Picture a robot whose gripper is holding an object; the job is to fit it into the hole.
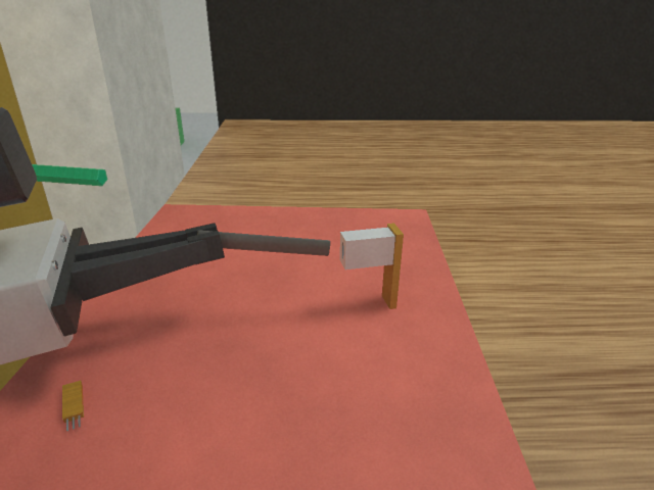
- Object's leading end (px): (329, 248)
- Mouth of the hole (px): (342, 250)
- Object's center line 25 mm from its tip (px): (288, 245)
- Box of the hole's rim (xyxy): [341, 242, 343, 258]
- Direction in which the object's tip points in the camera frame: [0.99, 0.07, 0.14]
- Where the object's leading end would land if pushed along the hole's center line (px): (342, 246)
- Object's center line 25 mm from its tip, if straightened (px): (289, 252)
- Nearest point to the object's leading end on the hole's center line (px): (329, 252)
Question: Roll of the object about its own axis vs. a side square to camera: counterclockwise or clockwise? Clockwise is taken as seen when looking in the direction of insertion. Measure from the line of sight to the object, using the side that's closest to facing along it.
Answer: Clockwise
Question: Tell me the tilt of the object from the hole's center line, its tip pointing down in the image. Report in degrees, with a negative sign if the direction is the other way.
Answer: 10.1
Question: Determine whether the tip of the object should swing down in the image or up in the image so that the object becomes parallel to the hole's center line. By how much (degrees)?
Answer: 10.1° up
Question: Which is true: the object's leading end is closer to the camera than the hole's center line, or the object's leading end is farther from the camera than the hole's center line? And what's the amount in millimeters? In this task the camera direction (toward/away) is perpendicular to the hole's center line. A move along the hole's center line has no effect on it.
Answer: Can't tell exactly from this view: somewhere between 10 mm closer and 1 mm farther. A closer look or another angle would help.
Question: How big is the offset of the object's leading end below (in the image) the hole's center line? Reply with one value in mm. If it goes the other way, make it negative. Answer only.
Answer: -2
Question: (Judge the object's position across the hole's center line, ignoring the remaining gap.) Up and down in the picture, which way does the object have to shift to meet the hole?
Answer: Down
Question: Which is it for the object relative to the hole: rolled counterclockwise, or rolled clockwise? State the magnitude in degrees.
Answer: Hard to tell from this view: probably between 2.0° clockwise and 26.0° counterclockwise. A closer look or another angle would help.
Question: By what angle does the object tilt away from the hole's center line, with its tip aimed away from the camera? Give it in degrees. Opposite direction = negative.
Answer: -4.4
